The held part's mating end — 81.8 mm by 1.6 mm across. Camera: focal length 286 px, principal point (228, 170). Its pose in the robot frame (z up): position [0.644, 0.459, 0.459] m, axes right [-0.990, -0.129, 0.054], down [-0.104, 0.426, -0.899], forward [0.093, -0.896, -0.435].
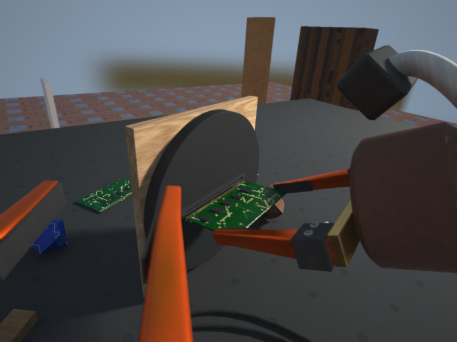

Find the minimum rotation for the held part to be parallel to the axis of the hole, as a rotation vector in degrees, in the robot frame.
[-3, -5, -1]
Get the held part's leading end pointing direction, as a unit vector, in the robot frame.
[0.88, -0.47, -0.10]
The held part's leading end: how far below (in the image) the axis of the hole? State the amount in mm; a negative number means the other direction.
3.4
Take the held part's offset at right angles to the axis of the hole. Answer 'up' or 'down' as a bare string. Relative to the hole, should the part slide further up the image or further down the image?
up
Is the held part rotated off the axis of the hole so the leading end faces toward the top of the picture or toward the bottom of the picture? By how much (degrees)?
Down, 5°
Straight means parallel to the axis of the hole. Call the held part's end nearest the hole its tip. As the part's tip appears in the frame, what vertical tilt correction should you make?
Tip tilted up
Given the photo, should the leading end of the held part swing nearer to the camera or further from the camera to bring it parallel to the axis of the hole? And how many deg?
Nearer, 3°
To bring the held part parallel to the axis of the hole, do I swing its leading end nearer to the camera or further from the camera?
Nearer
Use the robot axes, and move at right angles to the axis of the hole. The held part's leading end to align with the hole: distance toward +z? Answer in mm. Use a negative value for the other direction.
-2.7
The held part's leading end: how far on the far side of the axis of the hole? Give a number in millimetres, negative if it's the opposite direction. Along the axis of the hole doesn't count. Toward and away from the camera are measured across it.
-9.1
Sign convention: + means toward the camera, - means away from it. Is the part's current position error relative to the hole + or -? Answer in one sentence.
The error is +.
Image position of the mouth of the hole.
(217, 193)
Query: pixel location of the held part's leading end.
(217, 197)
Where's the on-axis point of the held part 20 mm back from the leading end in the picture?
(236, 203)
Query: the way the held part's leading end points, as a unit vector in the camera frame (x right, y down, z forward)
[-0.81, -0.20, 0.54]
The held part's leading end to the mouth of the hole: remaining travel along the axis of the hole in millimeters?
7.0 mm
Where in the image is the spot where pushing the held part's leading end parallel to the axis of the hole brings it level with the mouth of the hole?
(210, 194)
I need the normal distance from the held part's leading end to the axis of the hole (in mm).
9.7 mm
